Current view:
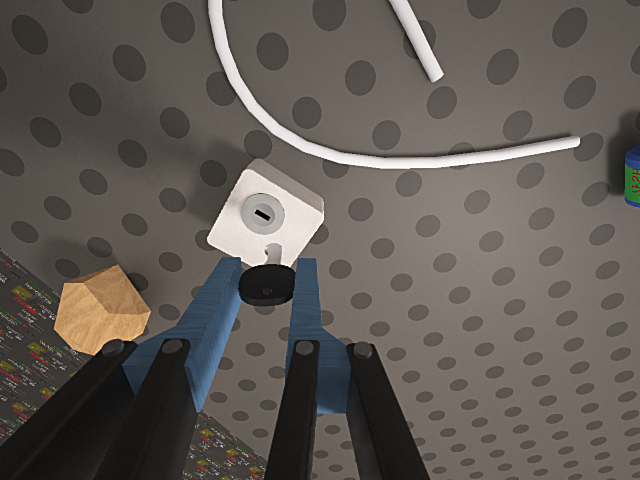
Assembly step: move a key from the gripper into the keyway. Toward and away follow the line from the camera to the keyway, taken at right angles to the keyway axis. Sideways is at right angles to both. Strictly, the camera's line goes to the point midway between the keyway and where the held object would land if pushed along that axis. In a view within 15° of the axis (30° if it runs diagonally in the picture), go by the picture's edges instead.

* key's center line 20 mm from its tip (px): (270, 267)
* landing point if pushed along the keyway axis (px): (280, 223)
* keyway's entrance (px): (262, 215)
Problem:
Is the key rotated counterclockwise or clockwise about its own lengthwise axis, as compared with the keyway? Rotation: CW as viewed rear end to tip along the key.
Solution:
counterclockwise
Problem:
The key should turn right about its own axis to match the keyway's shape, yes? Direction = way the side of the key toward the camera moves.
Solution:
yes
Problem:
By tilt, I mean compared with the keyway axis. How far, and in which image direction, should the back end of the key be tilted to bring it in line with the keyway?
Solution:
4° to the left
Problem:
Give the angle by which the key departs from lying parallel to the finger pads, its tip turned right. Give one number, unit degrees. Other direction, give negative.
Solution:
-4
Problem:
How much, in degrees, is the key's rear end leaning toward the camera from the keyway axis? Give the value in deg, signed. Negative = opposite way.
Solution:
-1
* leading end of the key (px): (273, 245)
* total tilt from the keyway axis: 4 deg
